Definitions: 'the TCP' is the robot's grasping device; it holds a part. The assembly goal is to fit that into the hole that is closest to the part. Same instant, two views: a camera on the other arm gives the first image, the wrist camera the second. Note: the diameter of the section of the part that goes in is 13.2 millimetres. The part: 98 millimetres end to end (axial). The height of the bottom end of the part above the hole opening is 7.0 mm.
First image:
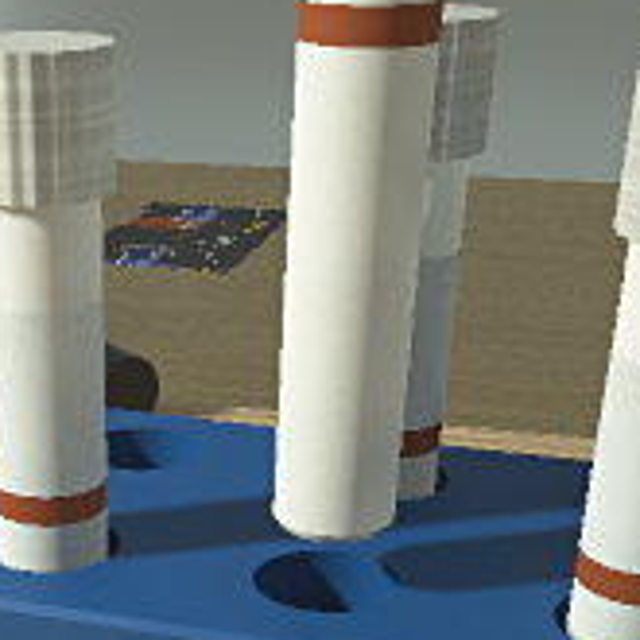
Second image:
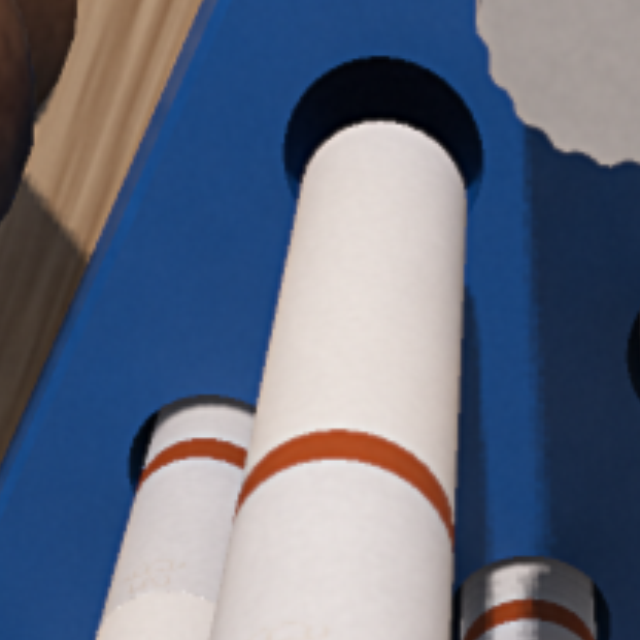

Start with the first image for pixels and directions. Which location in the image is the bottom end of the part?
(333, 520)

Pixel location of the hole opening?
(325, 580)

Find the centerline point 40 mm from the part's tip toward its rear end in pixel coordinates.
(361, 136)

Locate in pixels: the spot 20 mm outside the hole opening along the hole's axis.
(337, 408)

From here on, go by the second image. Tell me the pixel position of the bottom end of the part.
(384, 202)

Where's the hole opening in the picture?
(383, 161)

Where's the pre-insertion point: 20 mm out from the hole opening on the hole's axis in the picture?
(370, 266)

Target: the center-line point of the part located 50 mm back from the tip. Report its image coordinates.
(343, 541)

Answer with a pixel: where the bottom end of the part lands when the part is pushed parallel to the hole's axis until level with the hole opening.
(388, 167)

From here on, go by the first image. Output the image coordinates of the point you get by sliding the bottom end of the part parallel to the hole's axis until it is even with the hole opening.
(329, 578)

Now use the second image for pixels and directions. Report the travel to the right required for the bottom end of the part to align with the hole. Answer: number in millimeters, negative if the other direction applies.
-0.4

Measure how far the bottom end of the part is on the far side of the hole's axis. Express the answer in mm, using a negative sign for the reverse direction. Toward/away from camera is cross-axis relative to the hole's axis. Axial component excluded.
+0.4

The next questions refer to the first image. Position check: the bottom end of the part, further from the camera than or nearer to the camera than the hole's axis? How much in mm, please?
further, 0.5 mm
